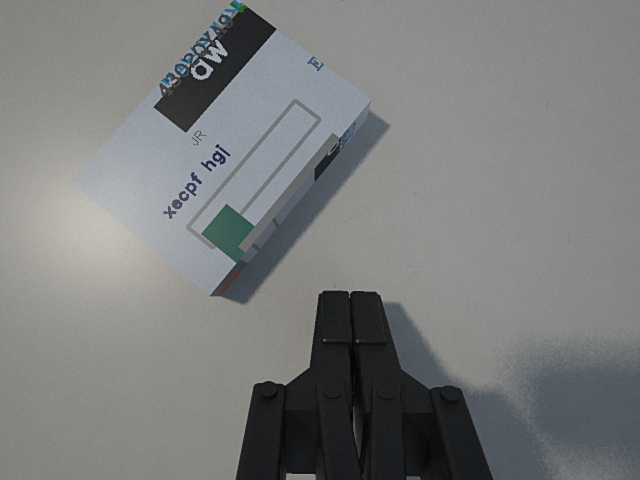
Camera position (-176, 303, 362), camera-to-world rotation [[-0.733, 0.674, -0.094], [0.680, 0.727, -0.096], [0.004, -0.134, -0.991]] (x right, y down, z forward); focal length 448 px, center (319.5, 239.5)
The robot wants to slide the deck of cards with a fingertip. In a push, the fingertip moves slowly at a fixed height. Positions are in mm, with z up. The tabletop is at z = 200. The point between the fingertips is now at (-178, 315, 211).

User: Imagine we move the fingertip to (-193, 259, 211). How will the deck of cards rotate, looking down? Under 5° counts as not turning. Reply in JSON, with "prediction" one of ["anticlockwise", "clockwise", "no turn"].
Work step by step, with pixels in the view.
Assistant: The push goes from (347, 322) to (269, 172).
In the view, it goes mostly up.
The center of mass is at (228, 148).
The push's line passes right of the center of mass.
Pushing up, right of the center of mass, turns it counterclockwise.
Answer: {"prediction": "anticlockwise"}
